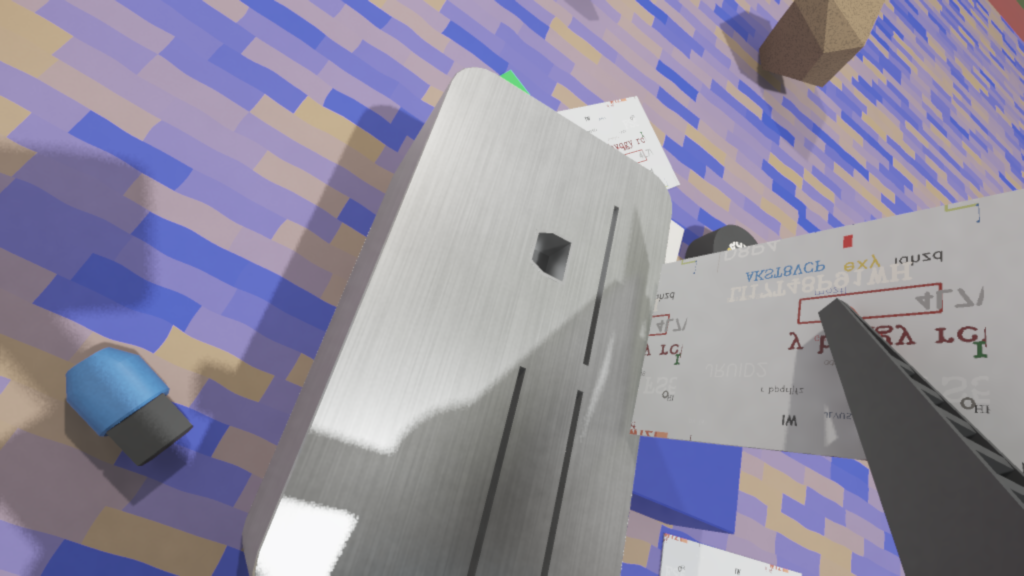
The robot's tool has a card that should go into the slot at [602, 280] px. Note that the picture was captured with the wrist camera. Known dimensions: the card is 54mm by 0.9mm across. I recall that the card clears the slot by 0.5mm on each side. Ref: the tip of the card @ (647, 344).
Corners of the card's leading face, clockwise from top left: (661, 268), (663, 269), (632, 429), (630, 428)
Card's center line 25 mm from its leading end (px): (724, 339)
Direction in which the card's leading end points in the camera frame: [-0.60, 0.13, 0.79]
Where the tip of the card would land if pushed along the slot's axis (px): (639, 346)

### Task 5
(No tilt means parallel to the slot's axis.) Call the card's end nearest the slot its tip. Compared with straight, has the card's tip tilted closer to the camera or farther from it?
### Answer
Closer to the camera.

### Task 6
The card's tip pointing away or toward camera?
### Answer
toward

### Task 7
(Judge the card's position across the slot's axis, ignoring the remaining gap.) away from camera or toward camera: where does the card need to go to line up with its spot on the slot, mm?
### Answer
toward camera, 4.5 mm

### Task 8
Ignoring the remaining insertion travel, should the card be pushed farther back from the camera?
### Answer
No.

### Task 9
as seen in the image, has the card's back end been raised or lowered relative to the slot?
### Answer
it's been lowered.

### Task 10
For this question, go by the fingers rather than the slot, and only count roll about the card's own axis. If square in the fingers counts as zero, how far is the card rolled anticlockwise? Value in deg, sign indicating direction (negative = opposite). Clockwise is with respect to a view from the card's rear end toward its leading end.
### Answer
-0.4

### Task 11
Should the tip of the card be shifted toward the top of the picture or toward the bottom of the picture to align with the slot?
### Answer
Up

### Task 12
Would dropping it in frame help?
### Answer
No
